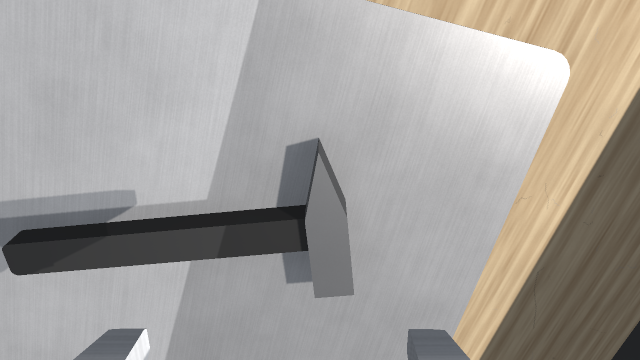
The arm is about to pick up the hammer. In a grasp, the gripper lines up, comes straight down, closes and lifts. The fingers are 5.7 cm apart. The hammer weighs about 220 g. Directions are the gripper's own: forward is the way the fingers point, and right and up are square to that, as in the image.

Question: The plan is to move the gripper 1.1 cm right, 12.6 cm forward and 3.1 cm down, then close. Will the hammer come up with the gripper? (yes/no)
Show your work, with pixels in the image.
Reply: Open fingertips: (264, 206) and (385, 206)
Their height above the table: 1.6 cm
Way in: clear.
The fingers overlap it by 0.4 cm from their tips.
Width at the pads: 1.9 cm
Once gripped, the pads press on it about 15° from head-on.
Weight: about 220 g
Center of mass: (308, 233), 2.1 cm horizontally from the middle of where it's gripped
The pads can hold that.
Answer: yes
